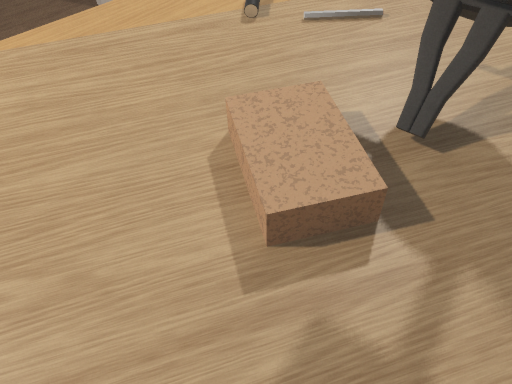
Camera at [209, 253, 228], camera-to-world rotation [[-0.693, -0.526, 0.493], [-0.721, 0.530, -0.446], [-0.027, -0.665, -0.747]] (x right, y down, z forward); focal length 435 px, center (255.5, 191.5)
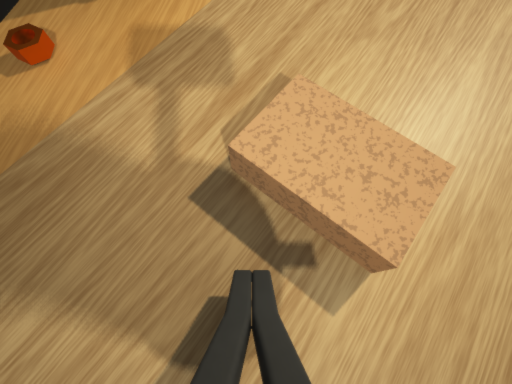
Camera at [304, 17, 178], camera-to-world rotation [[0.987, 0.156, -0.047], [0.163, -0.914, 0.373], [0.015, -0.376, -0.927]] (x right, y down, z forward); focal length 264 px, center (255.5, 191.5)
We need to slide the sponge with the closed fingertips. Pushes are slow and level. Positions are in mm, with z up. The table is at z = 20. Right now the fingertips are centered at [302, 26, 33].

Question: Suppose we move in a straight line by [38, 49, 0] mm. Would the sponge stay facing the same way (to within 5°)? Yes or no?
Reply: No
